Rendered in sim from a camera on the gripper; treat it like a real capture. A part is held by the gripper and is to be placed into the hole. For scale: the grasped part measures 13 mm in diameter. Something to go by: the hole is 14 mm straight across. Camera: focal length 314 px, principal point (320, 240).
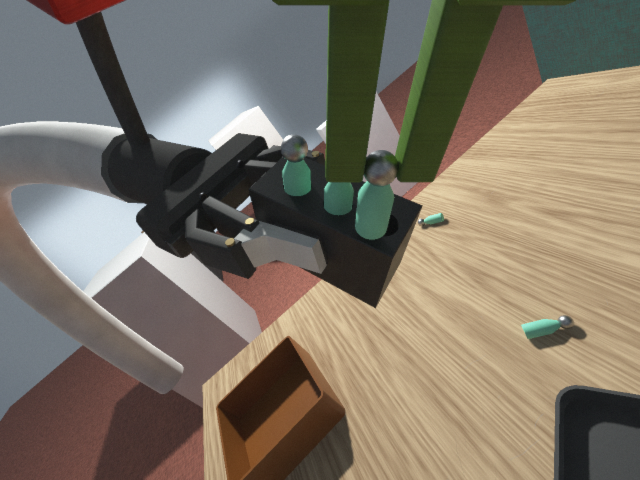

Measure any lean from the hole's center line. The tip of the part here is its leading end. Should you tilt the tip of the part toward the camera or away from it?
toward
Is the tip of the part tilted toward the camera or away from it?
away
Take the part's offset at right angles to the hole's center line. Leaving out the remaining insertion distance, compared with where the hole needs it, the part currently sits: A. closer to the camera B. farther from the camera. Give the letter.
A
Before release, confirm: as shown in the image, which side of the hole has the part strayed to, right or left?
Left
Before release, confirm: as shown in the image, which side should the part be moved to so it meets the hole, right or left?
Right
